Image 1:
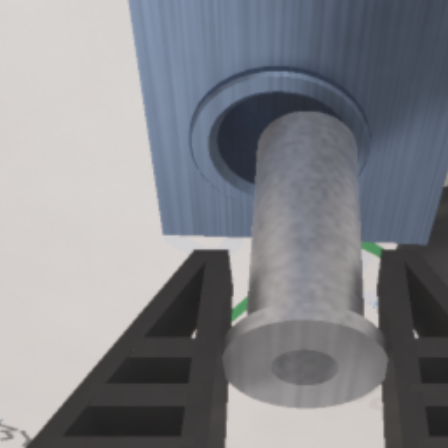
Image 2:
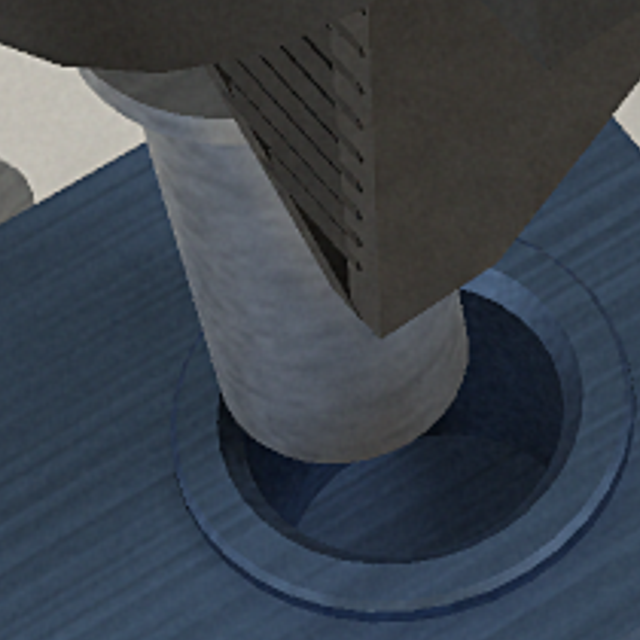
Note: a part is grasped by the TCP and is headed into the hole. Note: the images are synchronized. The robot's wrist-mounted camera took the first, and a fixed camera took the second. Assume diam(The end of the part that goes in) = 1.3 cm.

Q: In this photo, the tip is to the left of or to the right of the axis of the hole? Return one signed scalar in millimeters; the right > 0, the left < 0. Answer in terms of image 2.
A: -2.2
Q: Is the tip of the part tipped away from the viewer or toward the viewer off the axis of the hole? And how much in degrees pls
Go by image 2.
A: 1 degree away
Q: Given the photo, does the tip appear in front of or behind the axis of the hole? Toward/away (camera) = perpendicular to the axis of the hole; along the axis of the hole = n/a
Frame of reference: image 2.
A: Behind
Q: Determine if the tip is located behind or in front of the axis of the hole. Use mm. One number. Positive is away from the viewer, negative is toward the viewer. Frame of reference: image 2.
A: 3.0
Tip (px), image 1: (307, 151)
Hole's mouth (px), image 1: (279, 149)
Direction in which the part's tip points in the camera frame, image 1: [0.01, -0.81, 0.58]
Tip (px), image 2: (342, 355)
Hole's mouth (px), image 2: (399, 405)
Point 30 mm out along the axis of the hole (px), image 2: (315, 56)
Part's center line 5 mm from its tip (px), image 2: (329, 302)
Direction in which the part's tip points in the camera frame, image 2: [0.06, 0.51, 0.86]
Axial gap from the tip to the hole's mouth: 1.2 mm
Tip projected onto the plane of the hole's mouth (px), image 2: (346, 368)
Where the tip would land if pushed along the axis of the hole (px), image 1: (307, 144)
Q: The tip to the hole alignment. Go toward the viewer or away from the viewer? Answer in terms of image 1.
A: Away
